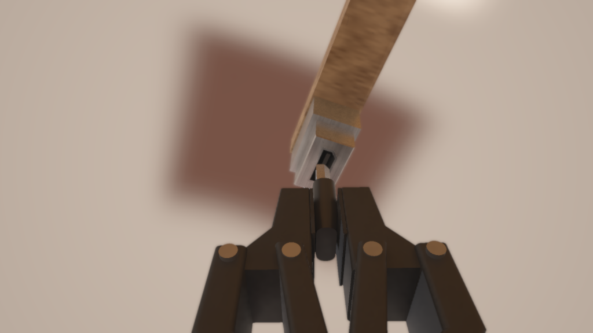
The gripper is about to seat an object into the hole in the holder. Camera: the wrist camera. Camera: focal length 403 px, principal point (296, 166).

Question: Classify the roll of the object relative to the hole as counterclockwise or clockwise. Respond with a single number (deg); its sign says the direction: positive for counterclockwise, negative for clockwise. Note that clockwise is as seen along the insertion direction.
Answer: +19
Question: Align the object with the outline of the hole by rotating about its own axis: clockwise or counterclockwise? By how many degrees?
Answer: clockwise, 19°
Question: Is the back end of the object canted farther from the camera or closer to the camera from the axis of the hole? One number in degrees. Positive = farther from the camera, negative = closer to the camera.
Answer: 0
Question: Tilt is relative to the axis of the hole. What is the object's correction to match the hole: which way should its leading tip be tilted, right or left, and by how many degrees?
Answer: Right, 3 degrees
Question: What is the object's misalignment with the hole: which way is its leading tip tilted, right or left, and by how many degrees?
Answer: Left, 3 degrees
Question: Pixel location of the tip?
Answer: (322, 180)
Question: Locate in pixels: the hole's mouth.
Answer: (323, 167)
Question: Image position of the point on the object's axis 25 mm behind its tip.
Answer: (325, 234)
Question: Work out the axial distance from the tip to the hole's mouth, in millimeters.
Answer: 7.4 mm
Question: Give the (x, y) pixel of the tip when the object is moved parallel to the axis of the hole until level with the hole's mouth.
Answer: (322, 166)
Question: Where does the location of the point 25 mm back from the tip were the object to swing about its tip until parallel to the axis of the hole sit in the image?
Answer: (320, 233)
